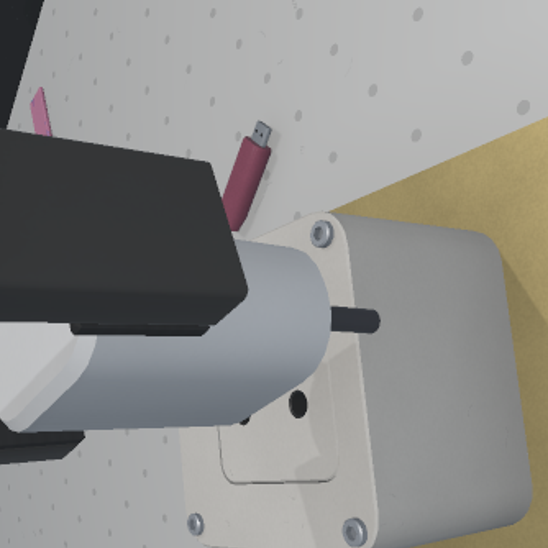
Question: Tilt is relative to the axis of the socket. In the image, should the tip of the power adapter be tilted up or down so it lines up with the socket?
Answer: up

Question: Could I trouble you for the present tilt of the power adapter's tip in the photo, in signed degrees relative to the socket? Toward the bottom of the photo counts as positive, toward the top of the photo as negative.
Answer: +2°

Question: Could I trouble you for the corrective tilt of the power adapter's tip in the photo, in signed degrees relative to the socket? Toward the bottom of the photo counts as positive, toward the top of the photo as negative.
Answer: -2°

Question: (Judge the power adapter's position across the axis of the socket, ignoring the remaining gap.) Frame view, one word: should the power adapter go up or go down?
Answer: down

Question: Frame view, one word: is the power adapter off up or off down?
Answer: up

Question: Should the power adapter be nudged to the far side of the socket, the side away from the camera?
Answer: Yes

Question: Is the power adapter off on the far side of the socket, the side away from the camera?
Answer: No

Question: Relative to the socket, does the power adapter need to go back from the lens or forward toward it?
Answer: Back from the lens, 24.4 mm.

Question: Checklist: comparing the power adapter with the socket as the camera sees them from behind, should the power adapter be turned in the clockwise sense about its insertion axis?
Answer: Yes

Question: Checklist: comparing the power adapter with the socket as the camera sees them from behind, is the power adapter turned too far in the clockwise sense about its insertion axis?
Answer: No
